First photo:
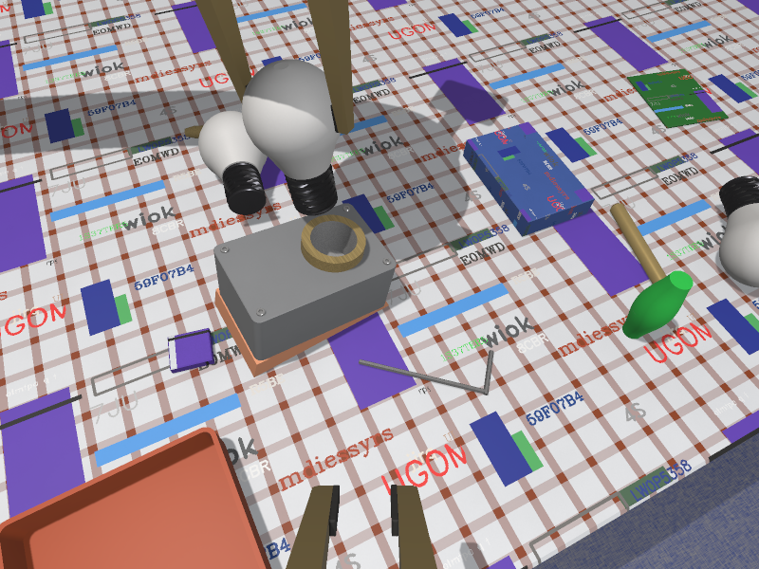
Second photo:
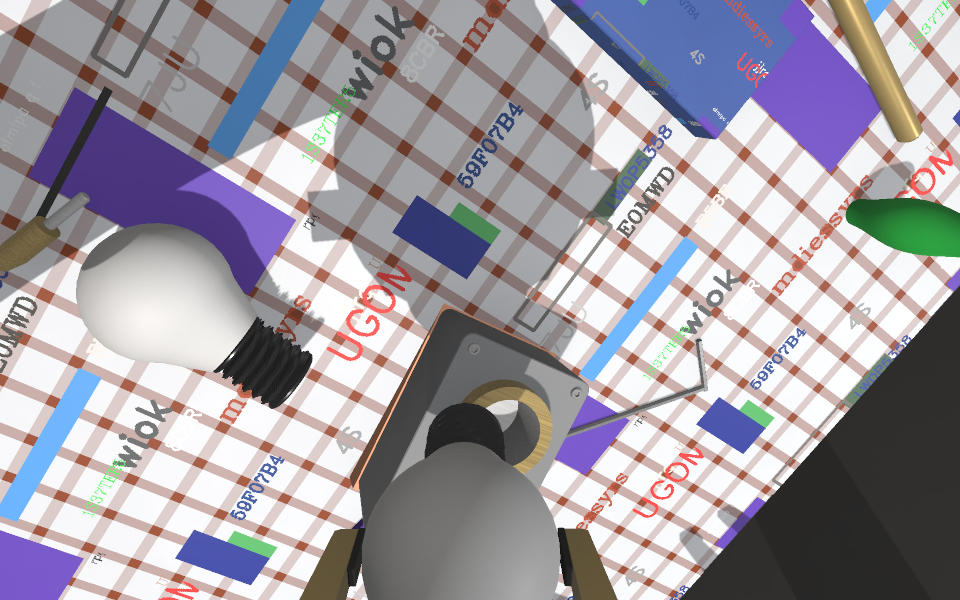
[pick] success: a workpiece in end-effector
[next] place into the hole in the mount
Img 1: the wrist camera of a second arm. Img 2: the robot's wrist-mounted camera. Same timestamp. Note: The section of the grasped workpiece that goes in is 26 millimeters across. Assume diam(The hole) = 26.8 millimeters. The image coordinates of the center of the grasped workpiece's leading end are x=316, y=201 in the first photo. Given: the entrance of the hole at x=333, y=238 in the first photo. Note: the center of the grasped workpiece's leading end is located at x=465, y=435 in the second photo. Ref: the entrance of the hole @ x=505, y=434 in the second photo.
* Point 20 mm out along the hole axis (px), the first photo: x=337, y=213
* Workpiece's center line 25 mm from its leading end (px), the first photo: x=306, y=165
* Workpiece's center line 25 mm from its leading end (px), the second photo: x=464, y=478
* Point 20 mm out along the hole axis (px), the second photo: x=523, y=459
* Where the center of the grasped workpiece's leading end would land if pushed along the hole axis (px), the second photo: x=457, y=421
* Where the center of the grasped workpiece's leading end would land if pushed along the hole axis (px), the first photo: x=314, y=216

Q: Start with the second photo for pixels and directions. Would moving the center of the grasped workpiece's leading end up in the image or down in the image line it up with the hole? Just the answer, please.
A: Down

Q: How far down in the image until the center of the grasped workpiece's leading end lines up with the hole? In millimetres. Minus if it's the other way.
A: 7

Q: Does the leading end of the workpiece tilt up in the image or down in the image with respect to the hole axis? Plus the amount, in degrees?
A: 5 degrees up

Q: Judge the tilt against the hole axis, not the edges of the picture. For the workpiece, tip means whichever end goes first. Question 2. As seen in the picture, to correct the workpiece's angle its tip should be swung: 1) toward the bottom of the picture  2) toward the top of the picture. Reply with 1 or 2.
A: 1

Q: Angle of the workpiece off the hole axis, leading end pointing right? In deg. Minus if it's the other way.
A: 14

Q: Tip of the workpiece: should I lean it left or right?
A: Left.

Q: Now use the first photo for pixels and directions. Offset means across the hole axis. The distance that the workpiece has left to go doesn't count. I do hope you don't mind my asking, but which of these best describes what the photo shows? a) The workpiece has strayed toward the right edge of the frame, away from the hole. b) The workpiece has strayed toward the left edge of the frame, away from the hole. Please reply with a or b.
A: b

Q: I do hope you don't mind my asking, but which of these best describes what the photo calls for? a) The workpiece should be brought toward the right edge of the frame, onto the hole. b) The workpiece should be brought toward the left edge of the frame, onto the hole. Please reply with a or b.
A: a

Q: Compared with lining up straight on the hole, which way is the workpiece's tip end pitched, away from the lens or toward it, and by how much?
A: Toward the lens, 3°

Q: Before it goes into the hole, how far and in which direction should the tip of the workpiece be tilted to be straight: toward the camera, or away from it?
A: 3° away from the camera
